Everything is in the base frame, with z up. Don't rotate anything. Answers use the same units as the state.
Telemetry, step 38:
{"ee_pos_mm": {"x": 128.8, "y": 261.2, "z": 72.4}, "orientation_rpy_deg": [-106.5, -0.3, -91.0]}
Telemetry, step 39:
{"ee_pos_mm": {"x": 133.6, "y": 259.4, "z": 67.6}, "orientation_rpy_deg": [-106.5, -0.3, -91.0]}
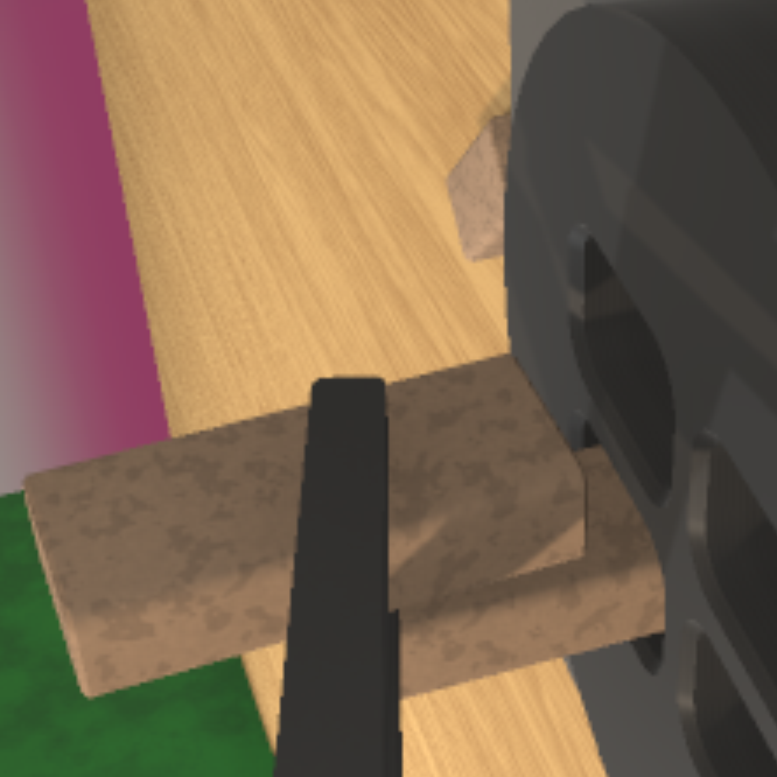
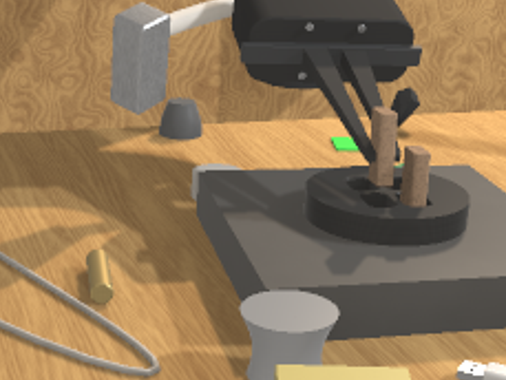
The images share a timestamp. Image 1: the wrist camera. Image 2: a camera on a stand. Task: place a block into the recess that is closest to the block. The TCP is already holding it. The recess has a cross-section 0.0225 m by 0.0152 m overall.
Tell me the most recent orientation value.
[-106.5, -0.3, -91.0]
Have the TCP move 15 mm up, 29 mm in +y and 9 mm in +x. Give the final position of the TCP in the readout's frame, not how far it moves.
{"x": 142.6, "y": 288.4, "z": 82.6}
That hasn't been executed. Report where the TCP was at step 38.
{"x": 128.8, "y": 261.2, "z": 72.4}
